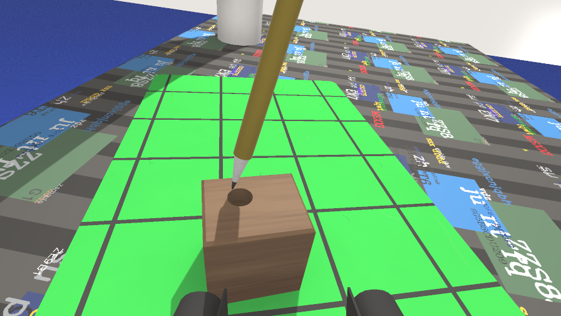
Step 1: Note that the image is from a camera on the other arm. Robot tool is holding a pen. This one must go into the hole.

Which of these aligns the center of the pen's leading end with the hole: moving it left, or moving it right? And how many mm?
3.1 mm right
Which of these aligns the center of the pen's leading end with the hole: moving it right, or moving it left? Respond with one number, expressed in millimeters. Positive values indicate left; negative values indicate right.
-3.1
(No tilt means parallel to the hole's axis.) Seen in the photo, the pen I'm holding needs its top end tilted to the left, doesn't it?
Yes
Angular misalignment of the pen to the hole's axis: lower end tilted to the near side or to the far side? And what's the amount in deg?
4° to the near side
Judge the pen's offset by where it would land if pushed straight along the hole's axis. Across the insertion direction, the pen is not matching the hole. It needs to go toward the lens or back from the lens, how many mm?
Toward the lens, 3.9 mm.
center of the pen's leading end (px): (232, 188)
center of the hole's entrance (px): (240, 196)
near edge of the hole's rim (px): (240, 206)
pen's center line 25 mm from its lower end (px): (248, 135)
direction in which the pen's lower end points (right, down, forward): [-0.32, 0.82, 0.48]
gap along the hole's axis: 0.7 mm
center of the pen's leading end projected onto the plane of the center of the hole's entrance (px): (232, 190)
